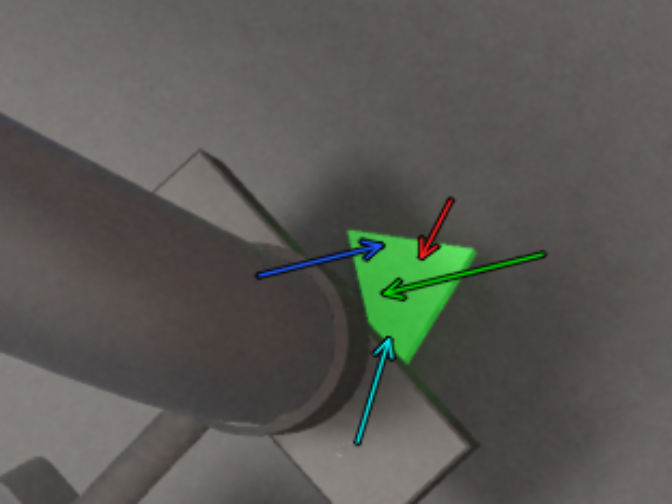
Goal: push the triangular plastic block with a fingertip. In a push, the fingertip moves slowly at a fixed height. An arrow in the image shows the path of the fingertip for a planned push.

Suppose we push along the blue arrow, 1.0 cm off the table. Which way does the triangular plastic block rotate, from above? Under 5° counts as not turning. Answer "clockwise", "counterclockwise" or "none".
clockwise
